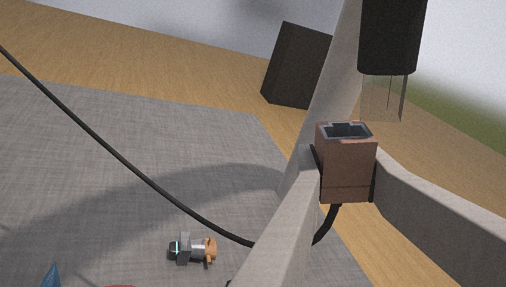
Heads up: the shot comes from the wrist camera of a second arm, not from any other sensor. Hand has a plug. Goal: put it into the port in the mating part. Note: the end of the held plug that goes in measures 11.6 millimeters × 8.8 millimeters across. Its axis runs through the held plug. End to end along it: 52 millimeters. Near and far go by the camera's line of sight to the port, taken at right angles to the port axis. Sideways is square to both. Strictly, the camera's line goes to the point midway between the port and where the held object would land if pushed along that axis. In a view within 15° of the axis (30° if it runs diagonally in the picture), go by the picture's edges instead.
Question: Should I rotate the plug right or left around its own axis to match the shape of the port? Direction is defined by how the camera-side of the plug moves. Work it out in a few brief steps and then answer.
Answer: Across its tip, its midline runs from (359, 117) to (399, 119)
Matched to the port, that would run from (360, 119) to (397, 117)
So it's rolled about 17° left
=> Right
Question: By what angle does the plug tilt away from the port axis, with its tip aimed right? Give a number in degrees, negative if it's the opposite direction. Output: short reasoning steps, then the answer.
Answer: Tip at (378, 118)
30 mm back along its center line: (392, 14)
If it were straight, that would be at (396, 15)
The difference has a component of 4.4 px left
At about 4.05 px/mm, that's 4.4 / 4.05 = 1.1 mm
Its back end leans asin(1.1 / 30) = 2° that way, so its tip points right
=> 2
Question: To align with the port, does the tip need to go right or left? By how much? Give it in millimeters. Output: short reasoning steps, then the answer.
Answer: Tip at (378, 118), port at (344, 131)
Gap along the axis ≈ 3.8 mm
Pushed straight in, it lands at (377, 129)
Its miss has a component of 31.5 px right
Scale that way ≈ 3.31 px/mm
Offset = 31.5 / 3.31 = 9.5 mm
=> Left, 9.5 mm
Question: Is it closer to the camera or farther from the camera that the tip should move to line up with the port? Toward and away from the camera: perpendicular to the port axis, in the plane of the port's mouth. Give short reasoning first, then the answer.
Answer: Tip at (378, 118), port at (344, 131)
Gap along the axis ≈ 3.8 mm
Pushed straight in, it lands at (377, 129)
Its miss has a component of 5.8 px farther from the camera
Scale that way ≈ 1.41 px/mm
Offset = 5.8 / 1.41 = 4.1 mm
=> Closer
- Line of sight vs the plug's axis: 68°
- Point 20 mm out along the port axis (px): (352, 69)
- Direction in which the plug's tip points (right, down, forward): [0.06, 0.89, 0.45]
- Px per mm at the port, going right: 3.3
